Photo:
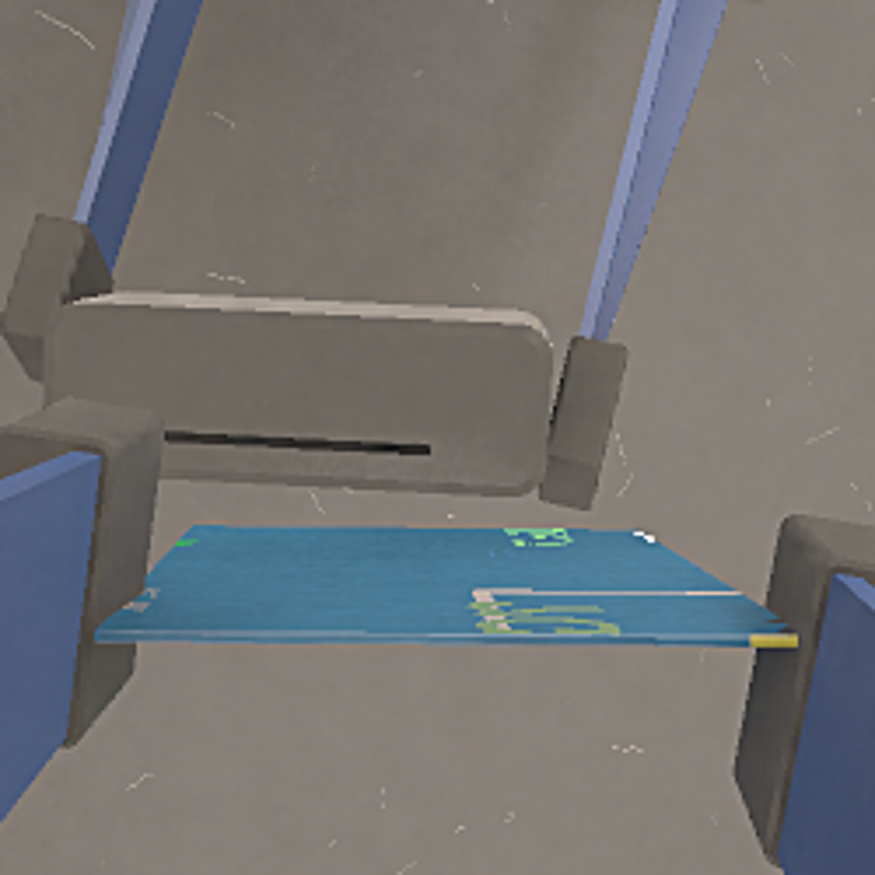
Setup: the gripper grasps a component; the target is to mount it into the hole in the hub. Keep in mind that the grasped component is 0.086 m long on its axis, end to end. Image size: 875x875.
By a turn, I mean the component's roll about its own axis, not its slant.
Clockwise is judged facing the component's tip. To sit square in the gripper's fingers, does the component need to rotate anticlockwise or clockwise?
Anticlockwise

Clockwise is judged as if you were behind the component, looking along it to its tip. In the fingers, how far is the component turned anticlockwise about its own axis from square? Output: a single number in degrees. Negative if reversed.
8

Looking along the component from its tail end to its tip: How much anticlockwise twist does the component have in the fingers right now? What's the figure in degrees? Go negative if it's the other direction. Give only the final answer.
8
